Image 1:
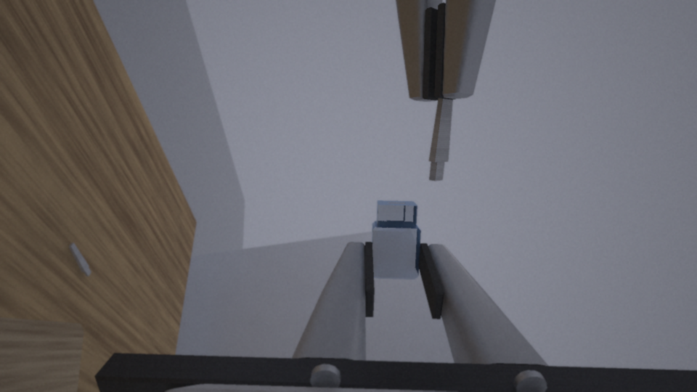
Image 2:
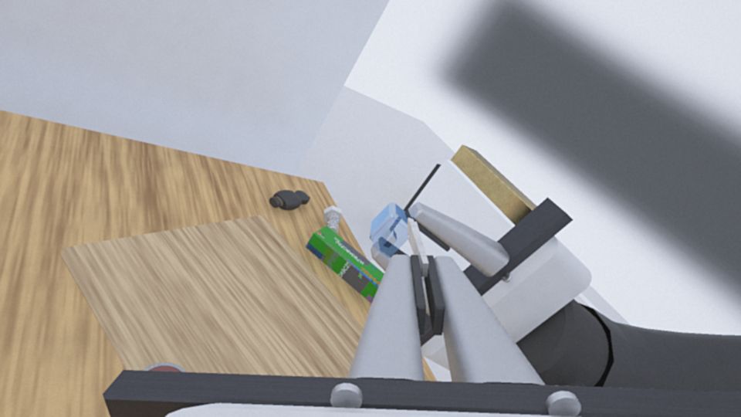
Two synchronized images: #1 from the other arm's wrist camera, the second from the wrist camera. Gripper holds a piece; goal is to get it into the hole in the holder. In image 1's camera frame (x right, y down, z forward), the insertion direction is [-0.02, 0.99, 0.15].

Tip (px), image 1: (436, 180)
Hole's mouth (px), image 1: (396, 203)
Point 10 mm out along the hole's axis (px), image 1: (397, 172)
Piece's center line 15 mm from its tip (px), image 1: (441, 134)
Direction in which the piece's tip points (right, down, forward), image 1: [-0.06, 0.97, 0.21]
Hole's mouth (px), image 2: (390, 242)
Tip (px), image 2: (410, 223)
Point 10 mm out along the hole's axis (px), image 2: (390, 253)
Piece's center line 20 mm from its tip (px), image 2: (418, 249)
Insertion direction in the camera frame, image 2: [0.02, -0.35, 0.94]
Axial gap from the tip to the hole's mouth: 7.6 mm
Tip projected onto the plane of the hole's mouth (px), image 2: (409, 216)
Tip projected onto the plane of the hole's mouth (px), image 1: (435, 202)
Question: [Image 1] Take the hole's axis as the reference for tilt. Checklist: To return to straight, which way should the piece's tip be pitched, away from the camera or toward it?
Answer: The tip should be pitched 3.4° toward the camera.
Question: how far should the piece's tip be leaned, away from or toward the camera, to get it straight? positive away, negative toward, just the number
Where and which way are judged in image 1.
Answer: -3.4°
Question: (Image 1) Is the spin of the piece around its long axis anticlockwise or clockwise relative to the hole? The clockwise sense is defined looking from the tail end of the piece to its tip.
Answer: Anticlockwise
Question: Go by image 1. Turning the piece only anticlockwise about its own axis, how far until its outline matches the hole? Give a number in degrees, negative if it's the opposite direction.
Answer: -41.0
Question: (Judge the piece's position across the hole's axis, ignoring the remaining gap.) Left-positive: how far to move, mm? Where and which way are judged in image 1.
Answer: 12.5 mm
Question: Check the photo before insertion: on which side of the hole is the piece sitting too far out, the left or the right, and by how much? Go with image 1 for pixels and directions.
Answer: The right, 12.5 mm
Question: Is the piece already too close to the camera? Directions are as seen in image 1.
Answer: No
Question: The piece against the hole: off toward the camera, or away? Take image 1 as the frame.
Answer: away
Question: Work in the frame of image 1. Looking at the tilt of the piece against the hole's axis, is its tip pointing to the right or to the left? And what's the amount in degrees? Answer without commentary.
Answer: Left, 2.9°
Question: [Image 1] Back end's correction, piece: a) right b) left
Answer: b
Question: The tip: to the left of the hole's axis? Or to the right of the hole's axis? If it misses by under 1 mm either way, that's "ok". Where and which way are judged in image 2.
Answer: Right
